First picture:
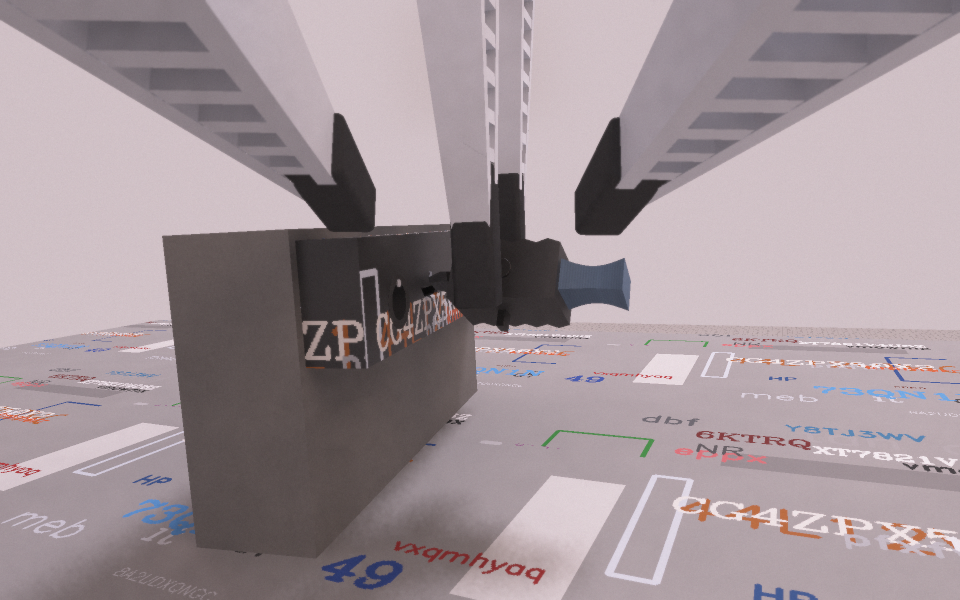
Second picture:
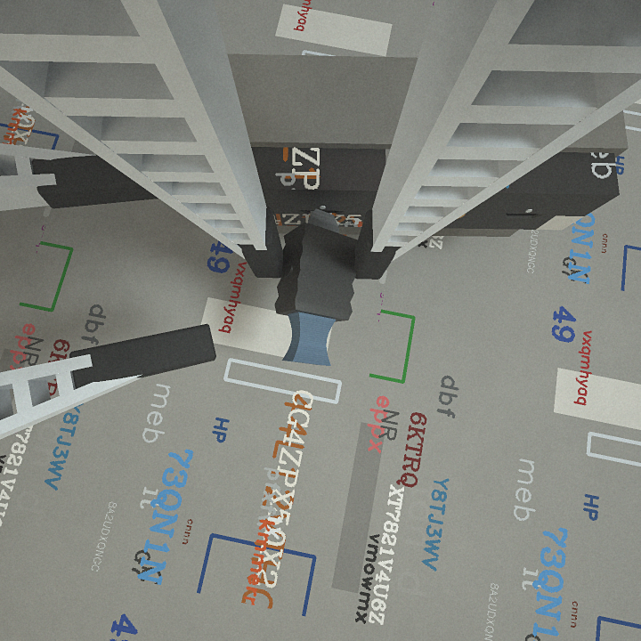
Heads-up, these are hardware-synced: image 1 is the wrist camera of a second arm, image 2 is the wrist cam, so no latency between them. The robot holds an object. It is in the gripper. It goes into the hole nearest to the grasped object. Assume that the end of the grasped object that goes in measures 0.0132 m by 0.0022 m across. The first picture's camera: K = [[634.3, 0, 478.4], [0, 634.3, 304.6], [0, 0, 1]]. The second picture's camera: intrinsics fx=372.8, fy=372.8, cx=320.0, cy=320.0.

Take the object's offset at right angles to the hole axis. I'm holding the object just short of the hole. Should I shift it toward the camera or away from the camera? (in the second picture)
I should shift it away from the camera.
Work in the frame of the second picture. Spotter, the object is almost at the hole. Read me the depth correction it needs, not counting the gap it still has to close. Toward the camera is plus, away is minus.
-2 mm
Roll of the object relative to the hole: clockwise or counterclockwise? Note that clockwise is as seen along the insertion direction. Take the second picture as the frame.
clockwise
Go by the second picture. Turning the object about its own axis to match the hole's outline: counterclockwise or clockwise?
counterclockwise
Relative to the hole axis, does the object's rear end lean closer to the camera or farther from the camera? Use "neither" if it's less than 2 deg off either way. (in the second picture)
neither
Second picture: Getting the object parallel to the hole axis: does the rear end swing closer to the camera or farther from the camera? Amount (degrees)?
closer, 1 deg
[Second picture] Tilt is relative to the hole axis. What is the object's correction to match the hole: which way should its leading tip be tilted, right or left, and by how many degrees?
Left, 6 degrees
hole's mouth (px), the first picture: (430, 290)
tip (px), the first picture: (433, 284)
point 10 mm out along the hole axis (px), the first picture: (463, 290)
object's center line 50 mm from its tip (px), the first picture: (603, 285)
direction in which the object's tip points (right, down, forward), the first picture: [-0.94, -0.02, 0.35]
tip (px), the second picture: (324, 212)
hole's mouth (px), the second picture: (322, 212)
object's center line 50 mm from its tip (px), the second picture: (308, 345)
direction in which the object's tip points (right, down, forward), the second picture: [0.11, -0.98, 0.14]
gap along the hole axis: 1 mm
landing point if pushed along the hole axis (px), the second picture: (324, 210)
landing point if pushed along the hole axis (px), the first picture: (431, 284)
